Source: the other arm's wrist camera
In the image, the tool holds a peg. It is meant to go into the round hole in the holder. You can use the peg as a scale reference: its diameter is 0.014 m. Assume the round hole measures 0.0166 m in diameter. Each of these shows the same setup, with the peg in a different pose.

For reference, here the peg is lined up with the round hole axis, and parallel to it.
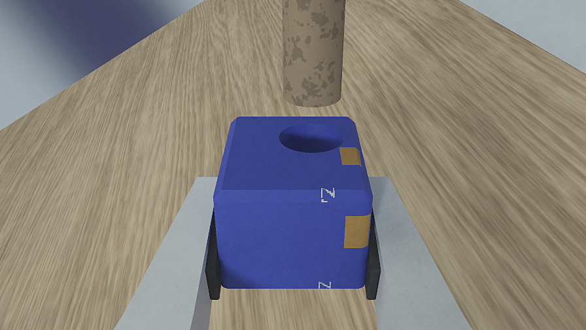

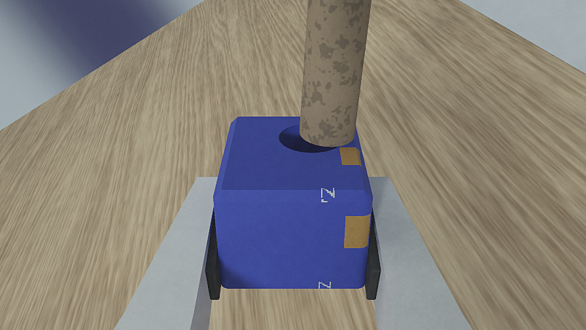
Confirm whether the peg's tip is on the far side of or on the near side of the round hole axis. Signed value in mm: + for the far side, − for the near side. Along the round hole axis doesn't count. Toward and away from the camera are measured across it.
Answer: 1.3
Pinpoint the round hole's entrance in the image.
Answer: [311, 137]
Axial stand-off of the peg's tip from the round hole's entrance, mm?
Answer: 0.6 mm

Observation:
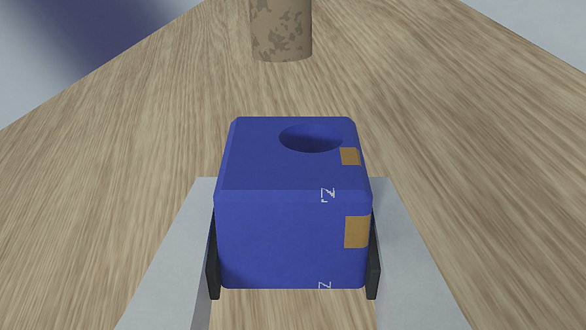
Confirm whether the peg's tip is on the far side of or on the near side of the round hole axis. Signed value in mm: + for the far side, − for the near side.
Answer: -0.4
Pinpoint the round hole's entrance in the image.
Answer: [311, 137]
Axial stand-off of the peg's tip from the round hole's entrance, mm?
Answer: 21.7 mm

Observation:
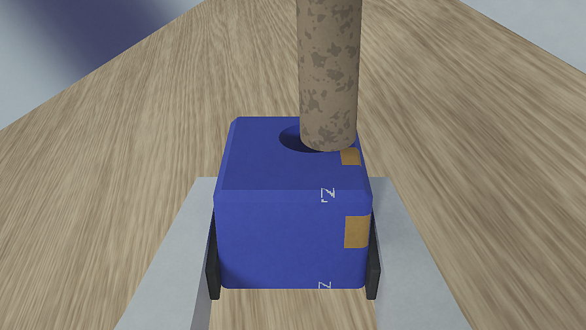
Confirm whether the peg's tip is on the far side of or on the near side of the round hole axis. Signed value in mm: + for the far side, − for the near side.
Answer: -0.8
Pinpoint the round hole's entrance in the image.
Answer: [311, 137]
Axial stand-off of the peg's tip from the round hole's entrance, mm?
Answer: 1.0 mm

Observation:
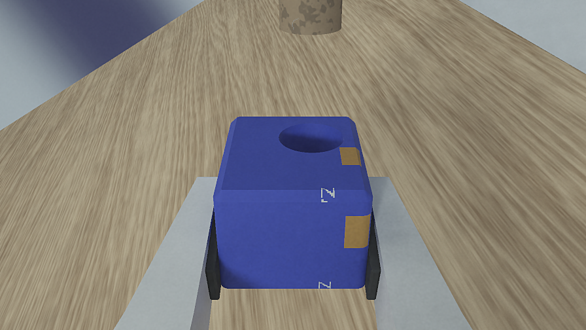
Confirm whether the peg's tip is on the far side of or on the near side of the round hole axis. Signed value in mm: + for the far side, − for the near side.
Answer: -0.2
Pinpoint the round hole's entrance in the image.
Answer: [311, 137]
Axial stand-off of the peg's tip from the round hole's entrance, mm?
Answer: 28.0 mm

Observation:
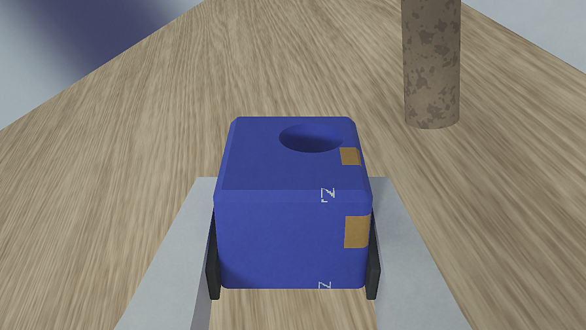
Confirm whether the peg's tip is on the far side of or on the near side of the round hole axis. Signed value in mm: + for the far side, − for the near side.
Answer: 14.1
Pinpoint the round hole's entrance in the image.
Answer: [311, 137]
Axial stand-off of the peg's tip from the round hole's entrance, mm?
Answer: 1.1 mm

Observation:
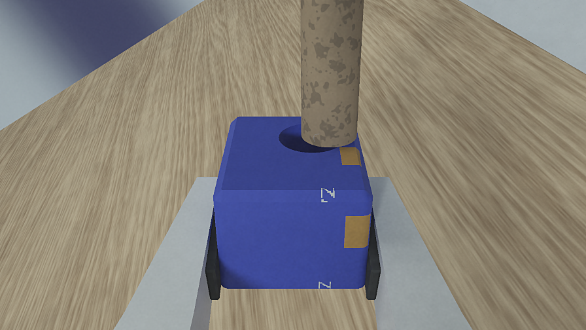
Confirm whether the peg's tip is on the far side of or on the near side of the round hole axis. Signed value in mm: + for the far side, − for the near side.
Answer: 0.3
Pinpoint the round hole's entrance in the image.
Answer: [311, 137]
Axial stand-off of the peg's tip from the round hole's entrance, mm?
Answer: 0.7 mm
